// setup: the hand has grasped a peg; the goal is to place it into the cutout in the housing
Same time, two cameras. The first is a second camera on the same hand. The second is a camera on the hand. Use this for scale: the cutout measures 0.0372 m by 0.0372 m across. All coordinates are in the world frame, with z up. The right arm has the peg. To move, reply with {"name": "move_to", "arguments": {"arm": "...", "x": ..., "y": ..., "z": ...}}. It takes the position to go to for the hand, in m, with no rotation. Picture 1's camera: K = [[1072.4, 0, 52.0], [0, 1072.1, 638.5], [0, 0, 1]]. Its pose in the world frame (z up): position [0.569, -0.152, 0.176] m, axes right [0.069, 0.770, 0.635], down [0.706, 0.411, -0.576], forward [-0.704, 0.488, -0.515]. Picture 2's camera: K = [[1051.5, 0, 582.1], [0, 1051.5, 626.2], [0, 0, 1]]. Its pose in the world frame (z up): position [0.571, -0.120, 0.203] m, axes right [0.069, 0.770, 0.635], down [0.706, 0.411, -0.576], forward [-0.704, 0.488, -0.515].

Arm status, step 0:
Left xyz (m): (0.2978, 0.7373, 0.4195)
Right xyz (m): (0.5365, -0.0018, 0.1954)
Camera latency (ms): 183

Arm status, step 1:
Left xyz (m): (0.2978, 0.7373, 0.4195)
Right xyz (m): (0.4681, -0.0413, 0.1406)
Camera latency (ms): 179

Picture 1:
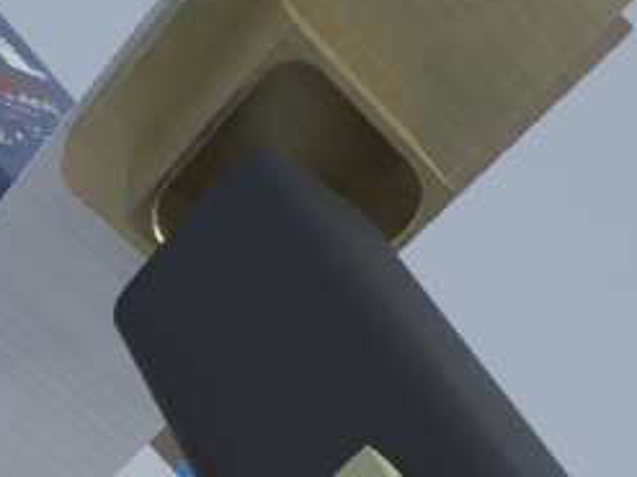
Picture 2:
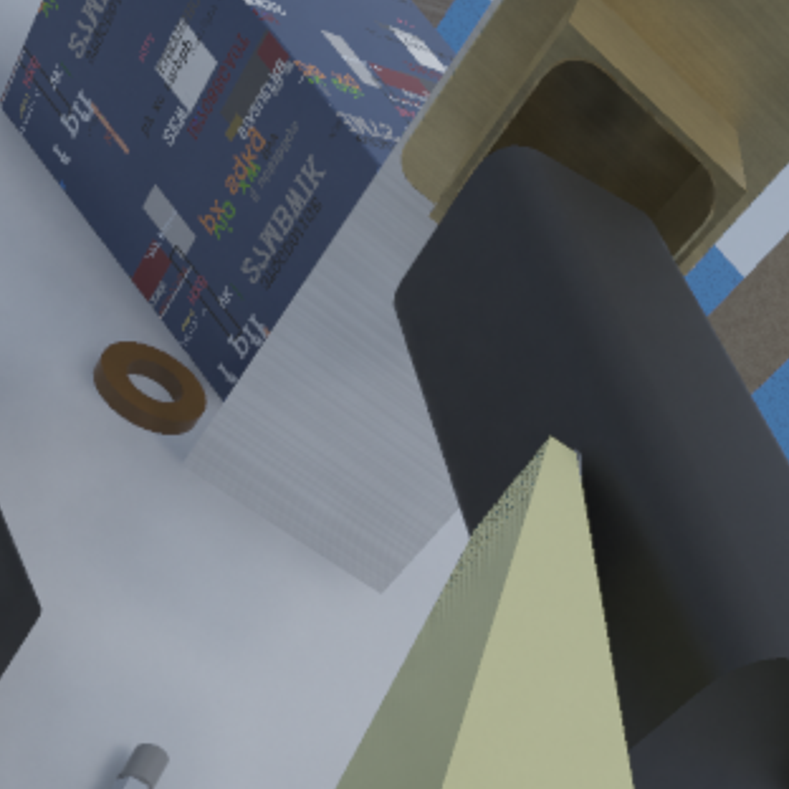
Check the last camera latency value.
179 ms
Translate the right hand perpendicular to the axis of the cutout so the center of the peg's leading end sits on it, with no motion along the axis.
{"name": "move_to", "arguments": {"arm": "right", "x": 0.4687, "y": -0.0381, "z": 0.1498}}
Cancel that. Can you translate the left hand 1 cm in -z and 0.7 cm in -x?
{"name": "move_to", "arguments": {"arm": "left", "x": 0.2908, "y": 0.7373, "z": 0.4095}}
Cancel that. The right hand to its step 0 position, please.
{"name": "move_to", "arguments": {"arm": "right", "x": 0.5365, "y": -0.0018, "z": 0.1954}}
